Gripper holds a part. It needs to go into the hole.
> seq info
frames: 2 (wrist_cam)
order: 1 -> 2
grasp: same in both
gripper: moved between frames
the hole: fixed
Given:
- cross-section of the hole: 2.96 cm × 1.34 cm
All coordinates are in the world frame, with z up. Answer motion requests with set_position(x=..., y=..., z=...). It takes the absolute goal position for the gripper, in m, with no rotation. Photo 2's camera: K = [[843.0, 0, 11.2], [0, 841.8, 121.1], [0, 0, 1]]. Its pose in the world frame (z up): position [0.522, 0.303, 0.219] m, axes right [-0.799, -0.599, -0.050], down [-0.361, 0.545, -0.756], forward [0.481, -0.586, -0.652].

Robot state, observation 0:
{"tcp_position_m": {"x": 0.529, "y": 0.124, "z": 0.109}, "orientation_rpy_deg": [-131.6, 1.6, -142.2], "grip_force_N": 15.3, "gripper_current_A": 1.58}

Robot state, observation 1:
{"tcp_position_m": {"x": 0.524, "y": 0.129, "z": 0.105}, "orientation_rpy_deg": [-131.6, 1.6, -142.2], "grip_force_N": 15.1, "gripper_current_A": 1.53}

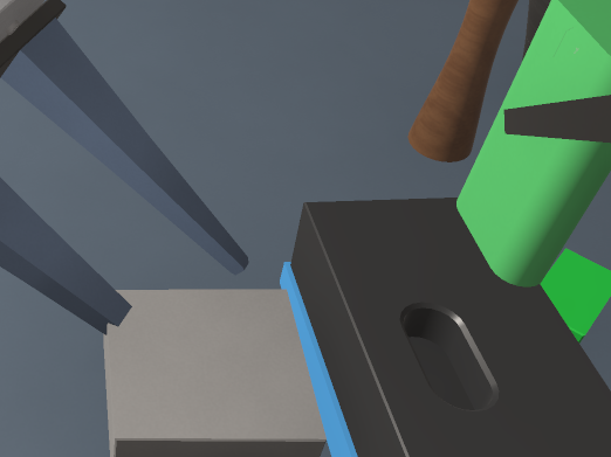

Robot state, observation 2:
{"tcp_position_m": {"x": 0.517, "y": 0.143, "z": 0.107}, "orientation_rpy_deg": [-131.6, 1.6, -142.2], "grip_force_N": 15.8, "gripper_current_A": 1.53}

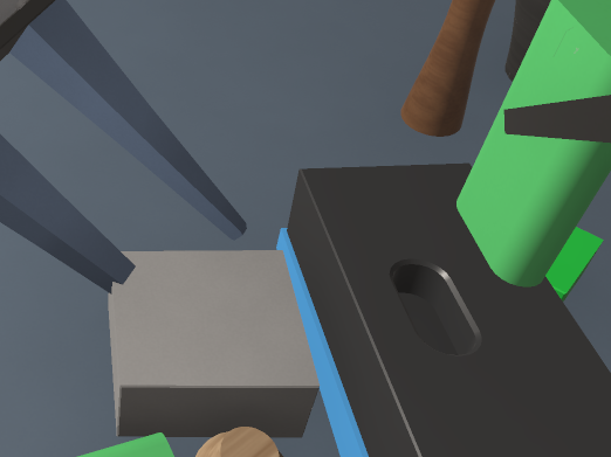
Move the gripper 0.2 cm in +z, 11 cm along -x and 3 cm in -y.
set_position(x=0.407, y=0.113, z=0.109)

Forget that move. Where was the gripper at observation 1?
{"x": 0.524, "y": 0.129, "z": 0.105}
